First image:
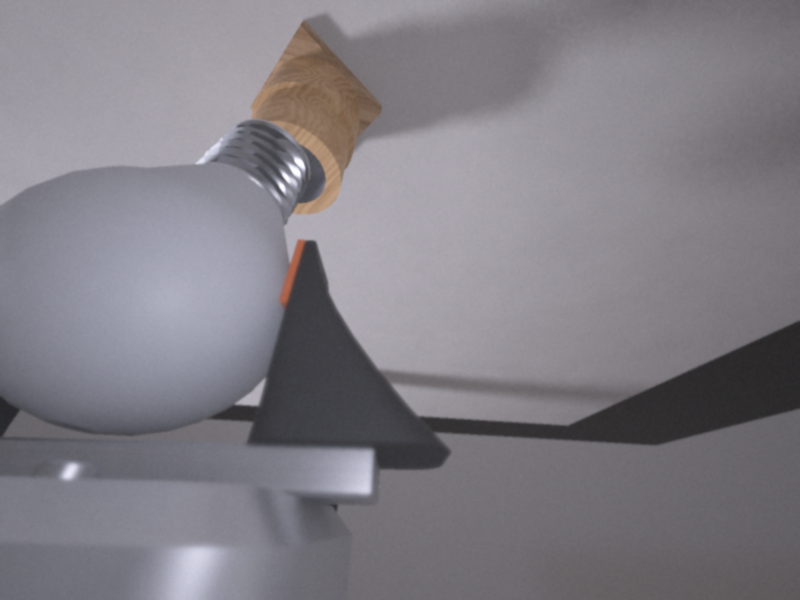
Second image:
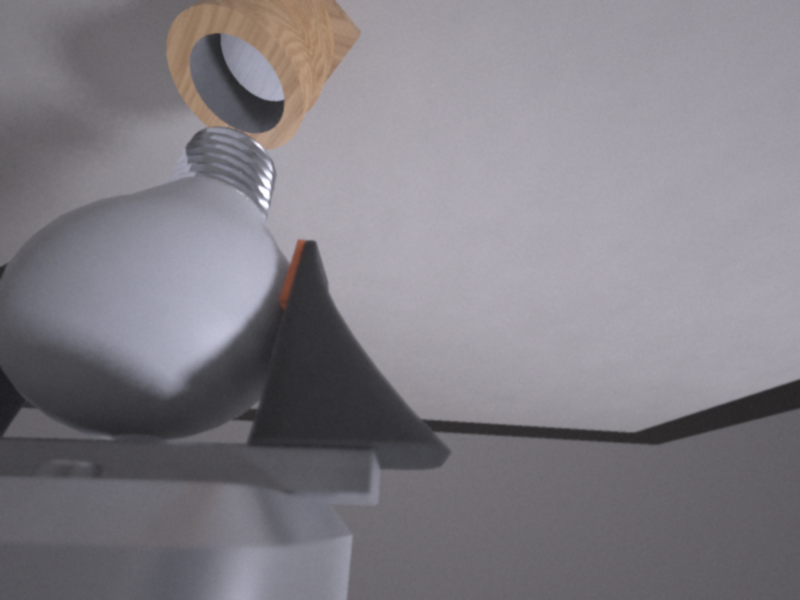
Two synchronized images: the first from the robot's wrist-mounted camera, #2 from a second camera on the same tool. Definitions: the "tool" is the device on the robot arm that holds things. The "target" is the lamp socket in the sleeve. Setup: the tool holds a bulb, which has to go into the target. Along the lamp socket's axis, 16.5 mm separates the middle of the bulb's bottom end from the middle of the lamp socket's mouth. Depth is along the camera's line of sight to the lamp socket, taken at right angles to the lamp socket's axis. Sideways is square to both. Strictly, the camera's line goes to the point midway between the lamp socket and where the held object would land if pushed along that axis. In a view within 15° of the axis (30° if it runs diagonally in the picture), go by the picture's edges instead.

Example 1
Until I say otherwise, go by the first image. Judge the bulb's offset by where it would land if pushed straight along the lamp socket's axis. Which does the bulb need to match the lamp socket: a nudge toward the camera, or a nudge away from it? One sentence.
It needs a nudge away from the camera.
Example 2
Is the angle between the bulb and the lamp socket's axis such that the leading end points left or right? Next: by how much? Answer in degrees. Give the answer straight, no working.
Right, 6.4 degrees
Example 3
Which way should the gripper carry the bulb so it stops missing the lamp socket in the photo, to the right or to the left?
It should carry it to the right.
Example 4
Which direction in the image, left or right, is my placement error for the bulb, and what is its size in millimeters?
Left, 6.9 mm
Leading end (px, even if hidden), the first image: (272, 159)
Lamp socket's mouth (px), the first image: (290, 173)
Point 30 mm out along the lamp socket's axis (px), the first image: (269, 225)
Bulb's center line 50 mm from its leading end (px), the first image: (185, 275)
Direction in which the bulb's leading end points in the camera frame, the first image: [0.14, -0.78, 0.61]
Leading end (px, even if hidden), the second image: (234, 164)
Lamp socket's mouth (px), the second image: (239, 89)
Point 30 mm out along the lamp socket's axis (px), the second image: (201, 137)
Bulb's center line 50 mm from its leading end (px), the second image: (190, 289)
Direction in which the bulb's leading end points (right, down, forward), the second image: [-0.09, -0.83, 0.55]
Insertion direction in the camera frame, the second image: [0.03, -0.81, 0.58]
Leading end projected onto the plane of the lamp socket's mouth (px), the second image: (250, 138)
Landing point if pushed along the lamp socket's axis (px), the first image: (284, 133)
